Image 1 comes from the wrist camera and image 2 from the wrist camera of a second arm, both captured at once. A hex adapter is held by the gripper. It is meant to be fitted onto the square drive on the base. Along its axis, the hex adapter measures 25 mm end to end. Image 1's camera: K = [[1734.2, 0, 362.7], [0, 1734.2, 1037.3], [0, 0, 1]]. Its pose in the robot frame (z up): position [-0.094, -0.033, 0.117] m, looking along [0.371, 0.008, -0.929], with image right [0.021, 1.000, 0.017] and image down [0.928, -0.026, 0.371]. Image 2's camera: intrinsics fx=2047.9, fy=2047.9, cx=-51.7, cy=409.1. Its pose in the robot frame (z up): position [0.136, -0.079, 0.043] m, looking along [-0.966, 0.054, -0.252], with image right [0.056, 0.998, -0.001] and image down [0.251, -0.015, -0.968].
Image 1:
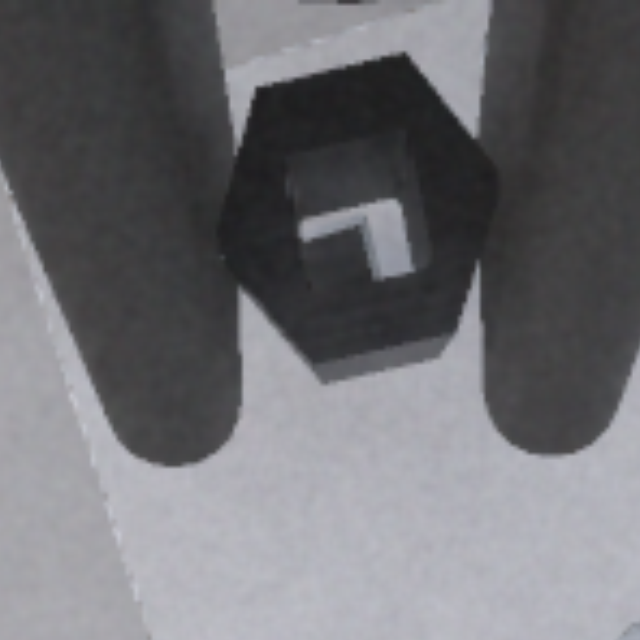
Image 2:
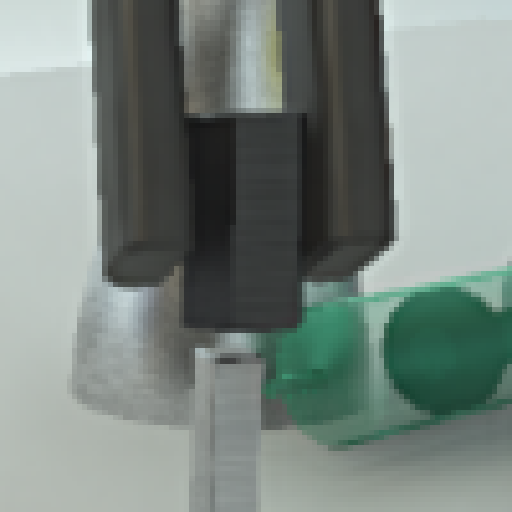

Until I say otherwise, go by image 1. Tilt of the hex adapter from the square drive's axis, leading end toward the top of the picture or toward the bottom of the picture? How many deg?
Down, 3°
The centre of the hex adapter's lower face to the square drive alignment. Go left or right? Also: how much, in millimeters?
Left, 2 mm
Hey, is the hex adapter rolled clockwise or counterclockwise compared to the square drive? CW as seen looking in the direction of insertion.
Clockwise
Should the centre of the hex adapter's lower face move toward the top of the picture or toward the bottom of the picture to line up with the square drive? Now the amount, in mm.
Down, 1 mm
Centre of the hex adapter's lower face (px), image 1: x=359, y=264
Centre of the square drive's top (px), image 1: x=333, y=275
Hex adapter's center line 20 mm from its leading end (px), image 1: x=358, y=224
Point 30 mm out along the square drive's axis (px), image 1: x=333, y=253
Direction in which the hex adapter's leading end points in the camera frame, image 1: [0.00, -0.31, 0.95]
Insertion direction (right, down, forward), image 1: [-0.02, -0.37, 0.93]
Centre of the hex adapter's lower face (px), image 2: x=243, y=323
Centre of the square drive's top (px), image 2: x=228, y=351
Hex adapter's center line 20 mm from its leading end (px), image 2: x=244, y=154
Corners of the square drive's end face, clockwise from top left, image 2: x=199, y=347, x=239, y=344, x=259, y=354, x=217, y=357
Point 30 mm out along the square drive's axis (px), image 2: x=237, y=96
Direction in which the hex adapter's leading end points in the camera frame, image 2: [0.02, 0.98, 0.19]
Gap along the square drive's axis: 3 mm
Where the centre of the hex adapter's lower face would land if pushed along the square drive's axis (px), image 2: x=242, y=349
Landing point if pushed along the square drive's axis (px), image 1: x=358, y=266
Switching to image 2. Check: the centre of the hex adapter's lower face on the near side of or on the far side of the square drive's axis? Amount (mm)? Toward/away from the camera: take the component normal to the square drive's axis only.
Far side, 1 mm
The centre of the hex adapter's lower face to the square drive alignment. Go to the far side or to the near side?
Near side
